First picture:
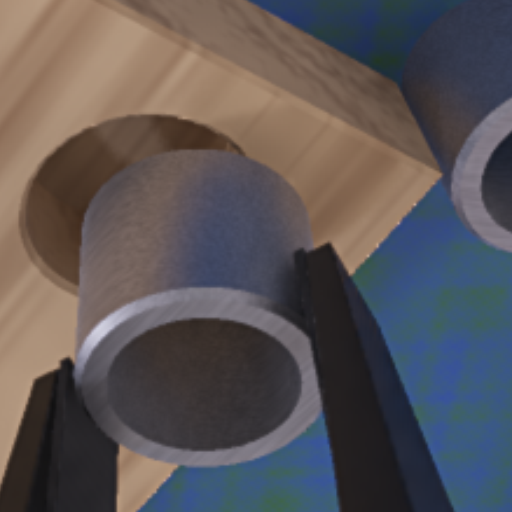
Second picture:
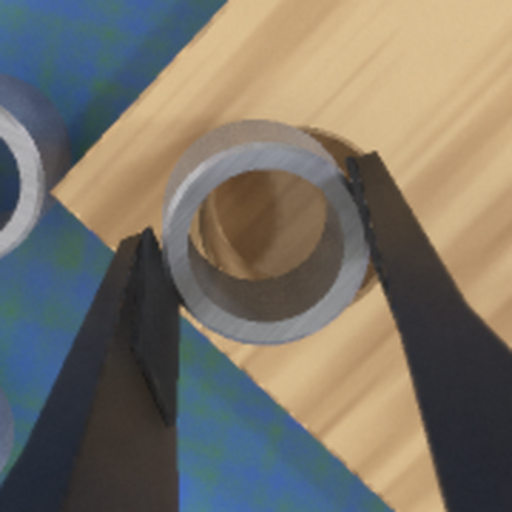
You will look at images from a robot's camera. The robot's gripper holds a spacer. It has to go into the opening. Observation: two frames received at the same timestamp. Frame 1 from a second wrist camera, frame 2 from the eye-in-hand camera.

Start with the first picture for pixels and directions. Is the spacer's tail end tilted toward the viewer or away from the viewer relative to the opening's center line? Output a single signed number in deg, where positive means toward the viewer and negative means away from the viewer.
-2
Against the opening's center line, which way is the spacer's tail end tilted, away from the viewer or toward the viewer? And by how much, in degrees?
away, 2°
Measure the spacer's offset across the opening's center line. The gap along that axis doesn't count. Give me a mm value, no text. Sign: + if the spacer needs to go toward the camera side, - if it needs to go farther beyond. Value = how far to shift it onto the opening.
3
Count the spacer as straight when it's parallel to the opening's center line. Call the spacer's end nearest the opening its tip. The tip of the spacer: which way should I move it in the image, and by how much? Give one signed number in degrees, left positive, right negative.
7°
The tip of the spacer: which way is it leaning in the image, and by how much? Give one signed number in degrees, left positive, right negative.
-7°
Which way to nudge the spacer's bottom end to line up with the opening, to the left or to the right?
left
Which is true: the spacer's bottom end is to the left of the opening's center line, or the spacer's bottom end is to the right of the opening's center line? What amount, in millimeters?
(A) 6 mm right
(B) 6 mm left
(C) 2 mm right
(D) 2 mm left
A
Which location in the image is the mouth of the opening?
[141, 213]
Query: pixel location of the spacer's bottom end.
[196, 236]
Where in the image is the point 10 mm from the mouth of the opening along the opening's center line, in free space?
[151, 274]
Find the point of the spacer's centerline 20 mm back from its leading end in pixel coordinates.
[203, 379]
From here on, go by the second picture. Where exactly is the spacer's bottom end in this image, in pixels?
[255, 211]
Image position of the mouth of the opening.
[297, 223]
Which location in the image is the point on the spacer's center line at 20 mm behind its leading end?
[265, 244]
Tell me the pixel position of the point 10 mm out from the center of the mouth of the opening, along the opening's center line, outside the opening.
[295, 242]
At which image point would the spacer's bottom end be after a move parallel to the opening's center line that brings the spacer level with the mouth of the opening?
[257, 206]
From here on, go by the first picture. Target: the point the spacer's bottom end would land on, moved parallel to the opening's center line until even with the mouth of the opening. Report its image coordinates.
[192, 219]
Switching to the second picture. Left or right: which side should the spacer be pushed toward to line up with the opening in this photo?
right
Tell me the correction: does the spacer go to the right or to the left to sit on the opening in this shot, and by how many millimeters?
To the right, 6 millimeters
